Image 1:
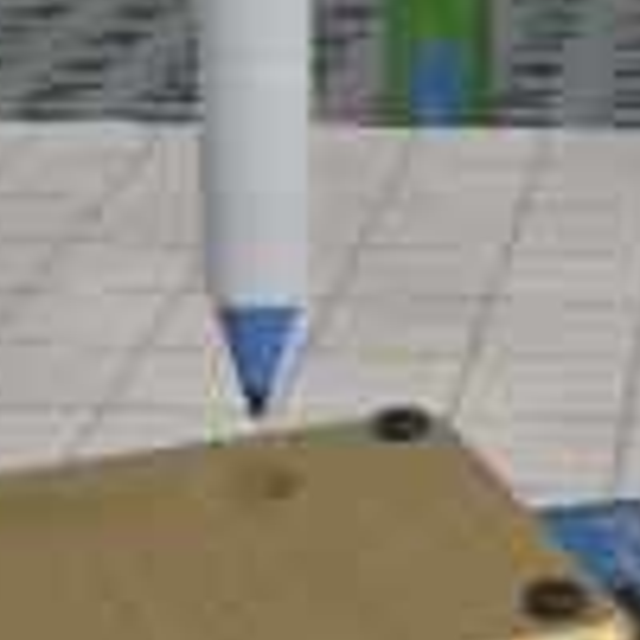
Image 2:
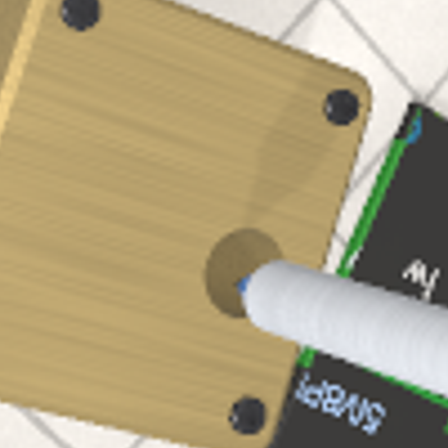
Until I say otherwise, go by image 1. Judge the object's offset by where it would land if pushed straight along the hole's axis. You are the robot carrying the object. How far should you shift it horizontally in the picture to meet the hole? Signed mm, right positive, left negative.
-2.7 mm
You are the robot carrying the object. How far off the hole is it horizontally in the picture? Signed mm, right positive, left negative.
+2.7 mm
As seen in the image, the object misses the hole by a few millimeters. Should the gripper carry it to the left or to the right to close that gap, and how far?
To the left, 2.7 mm
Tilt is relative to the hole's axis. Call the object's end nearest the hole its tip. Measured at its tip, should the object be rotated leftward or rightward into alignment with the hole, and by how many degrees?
Rightward, 3°
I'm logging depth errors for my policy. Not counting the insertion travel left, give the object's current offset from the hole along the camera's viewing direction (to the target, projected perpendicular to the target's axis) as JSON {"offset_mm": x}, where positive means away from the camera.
{"offset_mm": -3.8}
